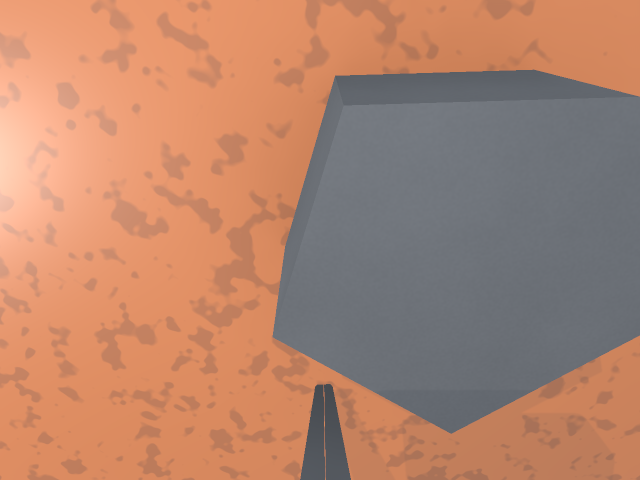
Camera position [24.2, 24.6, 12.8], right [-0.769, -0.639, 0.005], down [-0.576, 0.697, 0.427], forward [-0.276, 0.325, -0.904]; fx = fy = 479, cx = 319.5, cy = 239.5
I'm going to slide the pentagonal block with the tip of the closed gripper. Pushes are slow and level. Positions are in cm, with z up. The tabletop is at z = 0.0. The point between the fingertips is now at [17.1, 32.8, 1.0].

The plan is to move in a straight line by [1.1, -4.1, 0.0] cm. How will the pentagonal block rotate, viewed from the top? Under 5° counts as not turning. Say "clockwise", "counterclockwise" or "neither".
neither
